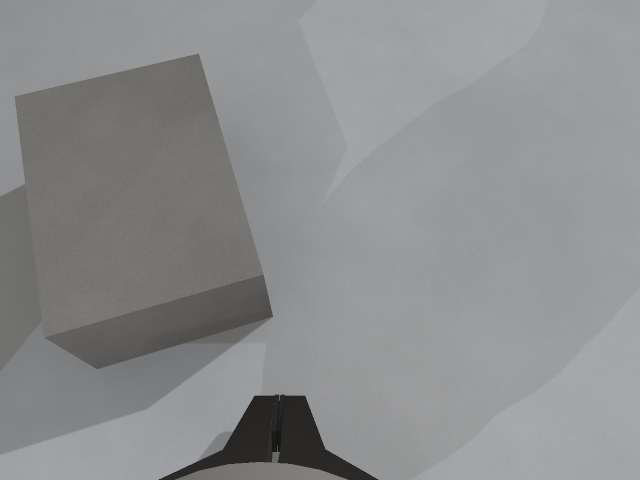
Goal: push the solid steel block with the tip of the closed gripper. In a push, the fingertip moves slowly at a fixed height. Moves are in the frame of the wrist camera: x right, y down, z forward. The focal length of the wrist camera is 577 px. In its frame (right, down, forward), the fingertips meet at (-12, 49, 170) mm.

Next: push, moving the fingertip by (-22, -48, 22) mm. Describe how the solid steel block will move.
It slides, and turns counterclockwise by about 15° (seen from above).
